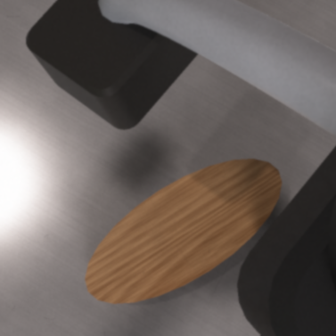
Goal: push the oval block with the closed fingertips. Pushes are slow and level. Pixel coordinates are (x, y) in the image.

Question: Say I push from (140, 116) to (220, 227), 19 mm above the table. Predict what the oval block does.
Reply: It slides, and turns clockwise by about 40° (seen from above).

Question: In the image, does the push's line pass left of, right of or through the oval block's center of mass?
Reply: Right of it

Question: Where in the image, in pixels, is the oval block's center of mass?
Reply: (182, 230)

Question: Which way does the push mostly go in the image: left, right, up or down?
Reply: down
